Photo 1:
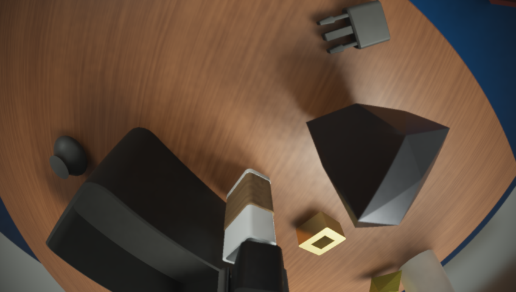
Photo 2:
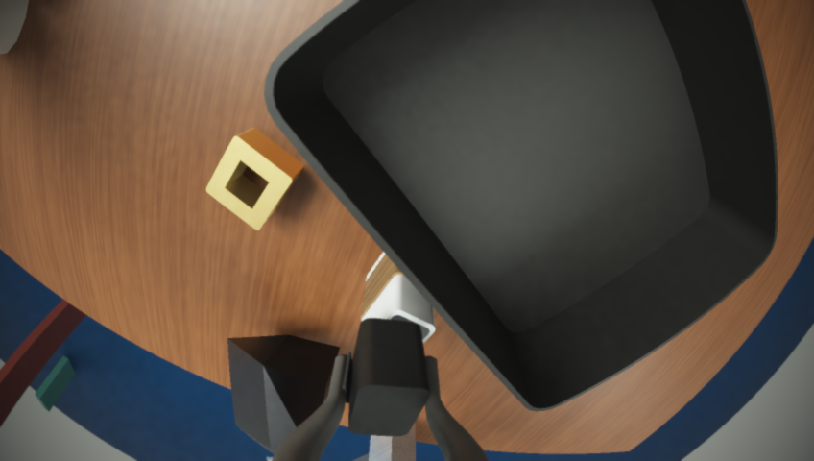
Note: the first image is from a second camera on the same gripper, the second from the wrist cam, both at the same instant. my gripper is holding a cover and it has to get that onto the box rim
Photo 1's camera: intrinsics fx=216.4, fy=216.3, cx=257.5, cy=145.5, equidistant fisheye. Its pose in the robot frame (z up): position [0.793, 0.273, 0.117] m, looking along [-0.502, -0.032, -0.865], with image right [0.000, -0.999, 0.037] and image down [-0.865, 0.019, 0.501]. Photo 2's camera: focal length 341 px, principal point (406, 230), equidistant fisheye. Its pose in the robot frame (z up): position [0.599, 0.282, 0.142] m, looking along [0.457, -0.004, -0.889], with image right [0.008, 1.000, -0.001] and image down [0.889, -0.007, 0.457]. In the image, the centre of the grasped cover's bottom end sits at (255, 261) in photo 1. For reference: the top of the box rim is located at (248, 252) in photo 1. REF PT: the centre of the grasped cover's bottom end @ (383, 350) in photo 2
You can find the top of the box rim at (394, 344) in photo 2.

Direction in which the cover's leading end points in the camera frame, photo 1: [0.04, -0.43, 0.90]
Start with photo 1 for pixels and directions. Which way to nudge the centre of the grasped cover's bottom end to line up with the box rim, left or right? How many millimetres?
3.6 mm left
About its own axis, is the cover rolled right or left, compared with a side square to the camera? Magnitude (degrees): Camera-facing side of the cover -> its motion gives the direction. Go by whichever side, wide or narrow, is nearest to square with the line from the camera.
11 degrees right
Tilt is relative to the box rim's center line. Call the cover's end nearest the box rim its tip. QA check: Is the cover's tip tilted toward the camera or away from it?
The tip is tilted 5° away from the camera.
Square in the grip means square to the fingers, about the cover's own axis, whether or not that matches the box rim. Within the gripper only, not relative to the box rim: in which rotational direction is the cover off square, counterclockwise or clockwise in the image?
Clockwise
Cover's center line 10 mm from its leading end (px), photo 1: (254, 276)
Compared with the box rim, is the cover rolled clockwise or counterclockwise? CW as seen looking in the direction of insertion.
Counterclockwise
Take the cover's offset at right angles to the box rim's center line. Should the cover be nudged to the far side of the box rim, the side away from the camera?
No
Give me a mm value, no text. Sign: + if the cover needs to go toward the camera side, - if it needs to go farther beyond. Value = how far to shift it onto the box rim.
1.3
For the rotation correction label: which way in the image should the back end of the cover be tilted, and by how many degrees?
Right, 4°
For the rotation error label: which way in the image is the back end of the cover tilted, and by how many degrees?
Left, 4°
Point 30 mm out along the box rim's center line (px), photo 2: (391, 412)
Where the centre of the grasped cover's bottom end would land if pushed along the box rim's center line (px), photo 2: (384, 341)
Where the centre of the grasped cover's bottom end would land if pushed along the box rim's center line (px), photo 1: (254, 254)
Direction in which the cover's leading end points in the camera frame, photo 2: [-0.07, -0.53, 0.85]
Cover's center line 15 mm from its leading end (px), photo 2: (384, 386)
